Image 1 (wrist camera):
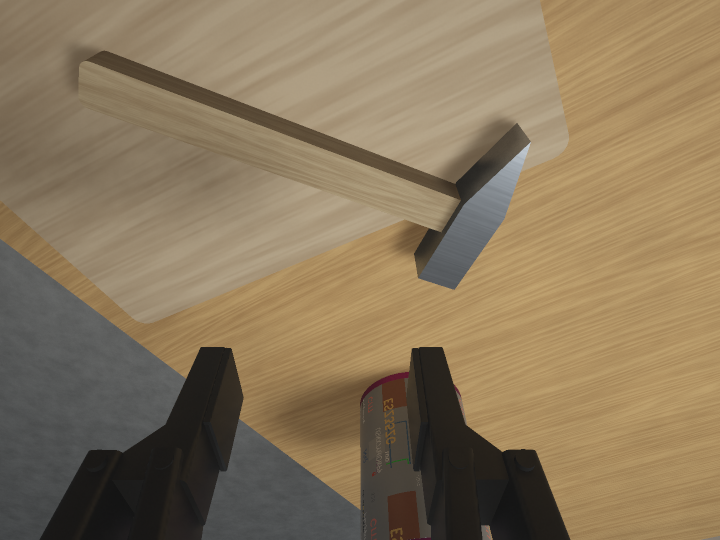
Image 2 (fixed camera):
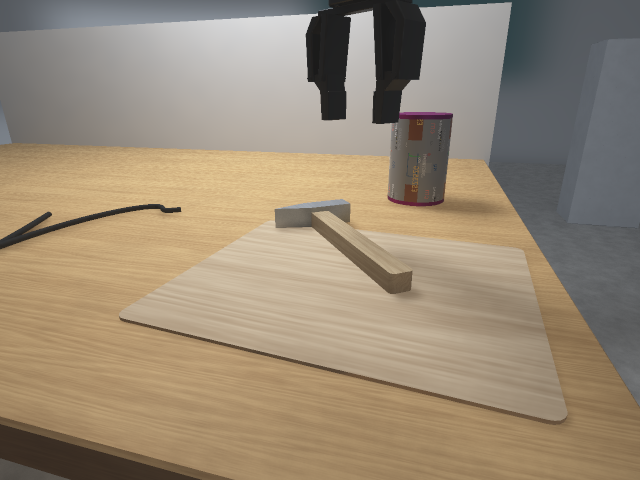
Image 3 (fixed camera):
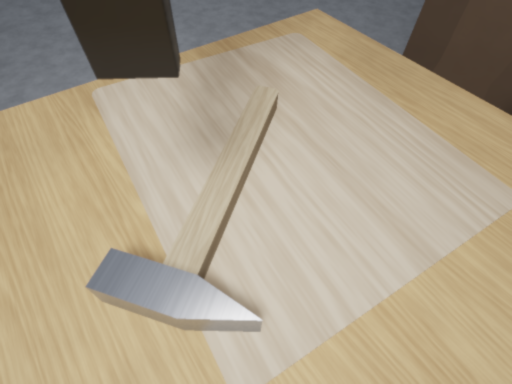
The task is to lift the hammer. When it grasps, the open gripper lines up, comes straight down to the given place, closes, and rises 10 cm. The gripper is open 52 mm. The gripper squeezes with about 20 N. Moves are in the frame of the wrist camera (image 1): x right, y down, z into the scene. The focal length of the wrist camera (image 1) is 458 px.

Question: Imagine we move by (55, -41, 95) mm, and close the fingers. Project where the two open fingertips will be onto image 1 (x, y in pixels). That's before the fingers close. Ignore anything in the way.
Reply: (395, 251) and (497, 251)

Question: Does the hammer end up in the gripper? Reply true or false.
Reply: true

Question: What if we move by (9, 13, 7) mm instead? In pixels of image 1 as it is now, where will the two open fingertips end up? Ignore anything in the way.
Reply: (271, 409) and (432, 409)

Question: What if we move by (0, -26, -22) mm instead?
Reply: (216, 291) and (417, 291)

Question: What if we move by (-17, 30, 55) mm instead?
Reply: (231, 414) and (353, 414)
